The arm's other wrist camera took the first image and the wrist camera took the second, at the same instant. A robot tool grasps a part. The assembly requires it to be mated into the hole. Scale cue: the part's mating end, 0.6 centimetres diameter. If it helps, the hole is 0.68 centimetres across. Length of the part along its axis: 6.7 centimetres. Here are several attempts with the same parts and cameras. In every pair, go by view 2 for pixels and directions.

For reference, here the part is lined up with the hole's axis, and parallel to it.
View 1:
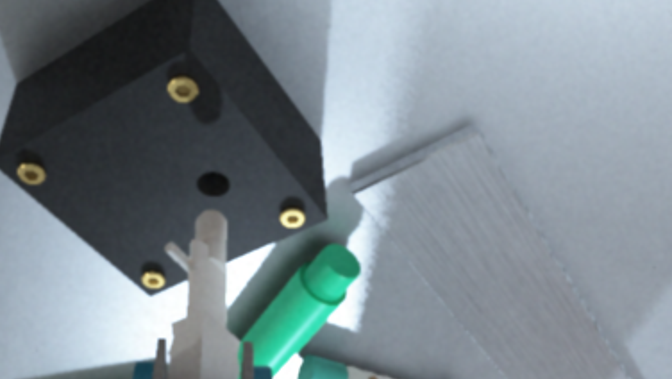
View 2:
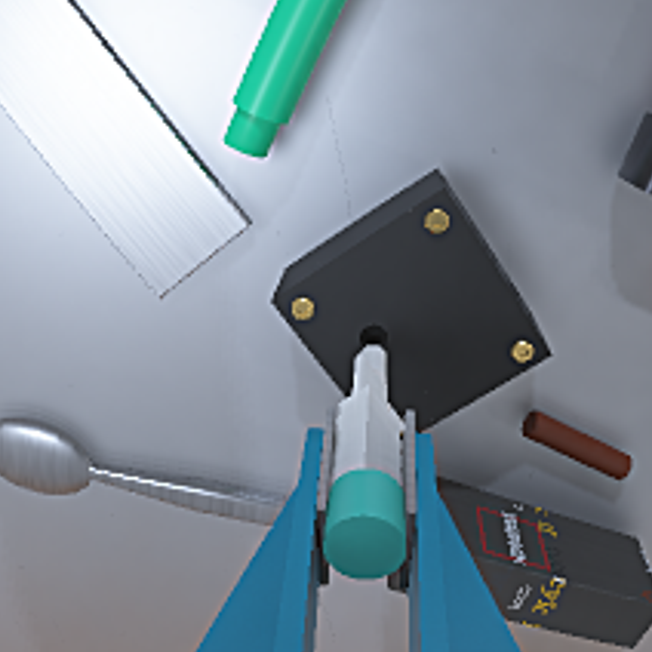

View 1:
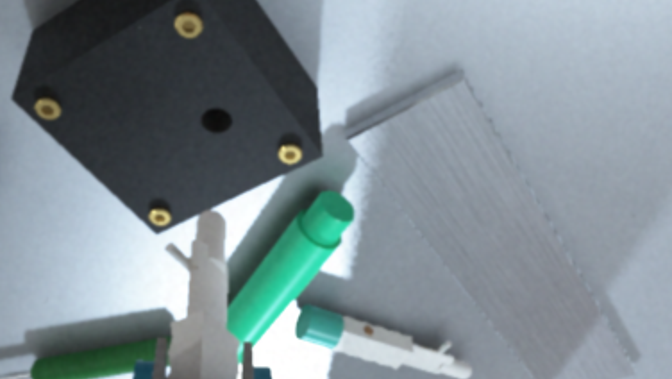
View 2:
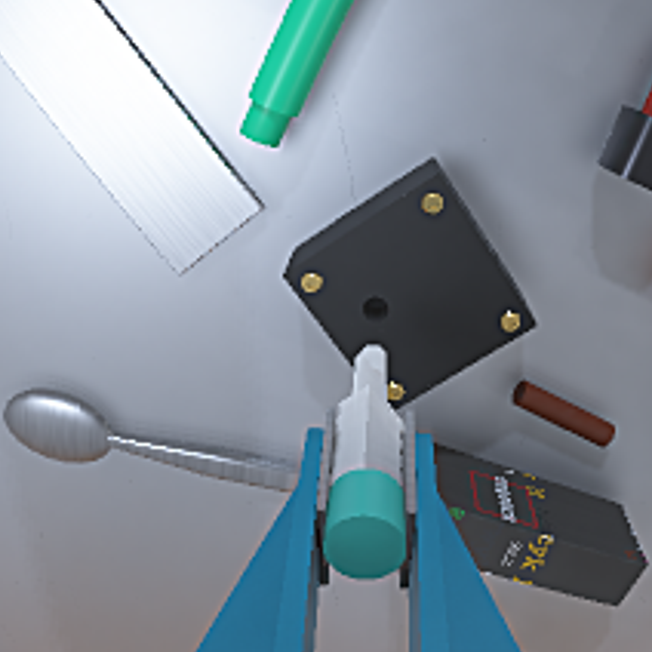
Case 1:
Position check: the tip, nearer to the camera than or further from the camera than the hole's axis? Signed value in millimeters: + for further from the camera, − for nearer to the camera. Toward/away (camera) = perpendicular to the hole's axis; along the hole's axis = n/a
-0.3

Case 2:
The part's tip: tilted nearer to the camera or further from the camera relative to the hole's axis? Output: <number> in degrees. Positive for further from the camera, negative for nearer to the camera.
0
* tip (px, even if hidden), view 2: (373, 355)

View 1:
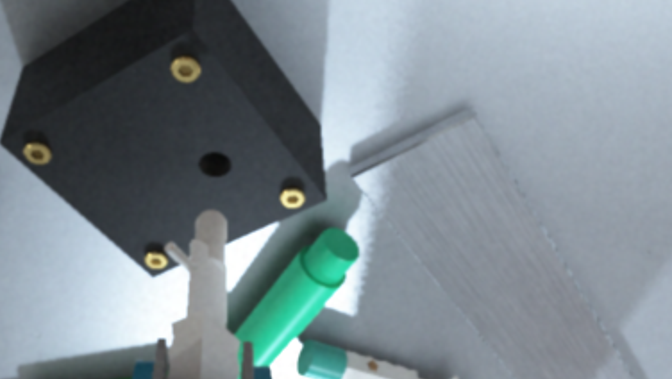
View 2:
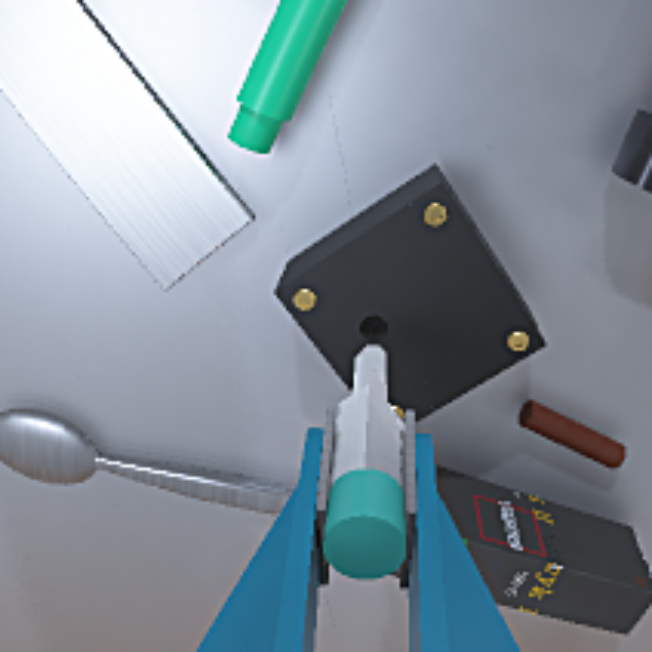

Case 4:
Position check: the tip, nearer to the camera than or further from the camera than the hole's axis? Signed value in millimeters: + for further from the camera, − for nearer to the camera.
0.0

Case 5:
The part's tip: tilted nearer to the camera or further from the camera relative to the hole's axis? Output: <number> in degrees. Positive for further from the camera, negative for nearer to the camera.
0
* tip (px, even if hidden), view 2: (373, 355)
